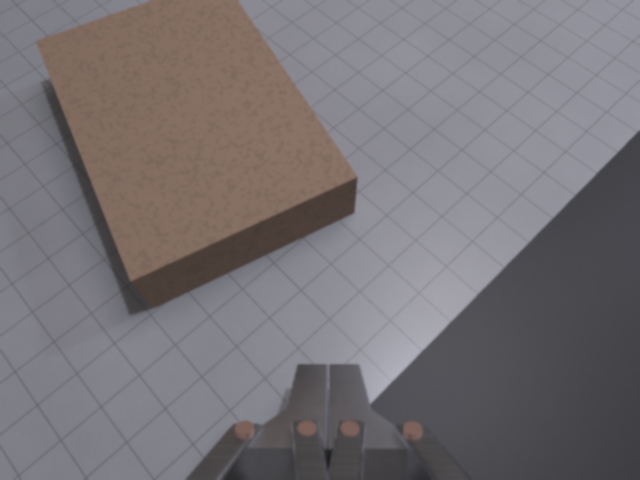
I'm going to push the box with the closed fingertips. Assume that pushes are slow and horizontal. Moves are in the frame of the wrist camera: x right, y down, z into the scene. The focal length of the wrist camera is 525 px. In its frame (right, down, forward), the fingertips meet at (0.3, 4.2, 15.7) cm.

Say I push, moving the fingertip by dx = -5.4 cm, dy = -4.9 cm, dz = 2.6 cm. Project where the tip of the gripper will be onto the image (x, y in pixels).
(170, 220)

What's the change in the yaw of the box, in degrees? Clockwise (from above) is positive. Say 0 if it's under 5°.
14
